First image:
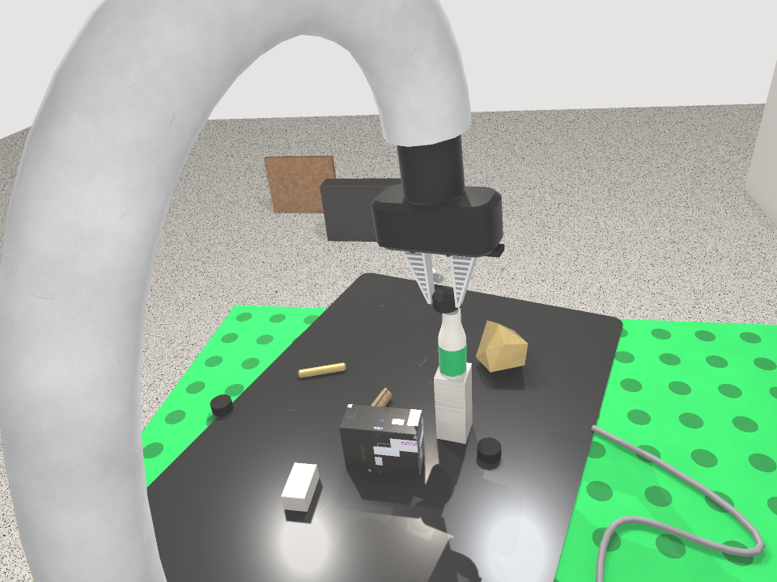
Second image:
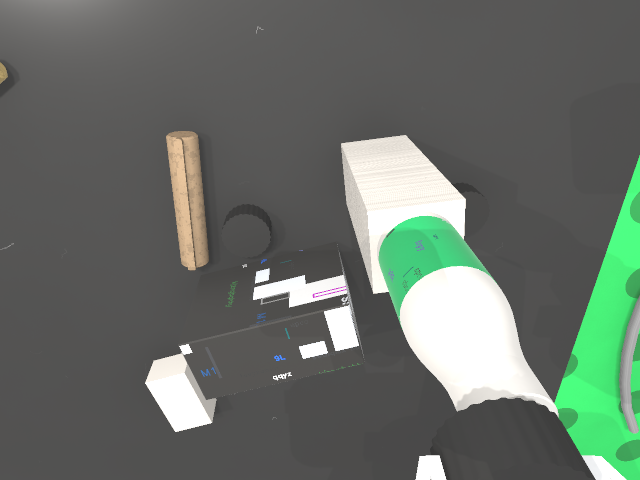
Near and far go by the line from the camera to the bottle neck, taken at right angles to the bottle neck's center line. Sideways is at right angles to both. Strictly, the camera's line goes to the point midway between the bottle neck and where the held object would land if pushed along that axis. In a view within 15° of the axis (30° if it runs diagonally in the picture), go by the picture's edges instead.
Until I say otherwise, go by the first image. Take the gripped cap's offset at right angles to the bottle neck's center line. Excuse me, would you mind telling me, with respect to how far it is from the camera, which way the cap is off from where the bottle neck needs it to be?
Too far from the camera
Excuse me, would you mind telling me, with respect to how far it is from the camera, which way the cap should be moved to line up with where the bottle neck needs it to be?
Nearer the camera
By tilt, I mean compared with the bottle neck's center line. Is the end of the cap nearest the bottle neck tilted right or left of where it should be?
right
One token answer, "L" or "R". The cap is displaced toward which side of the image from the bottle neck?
L
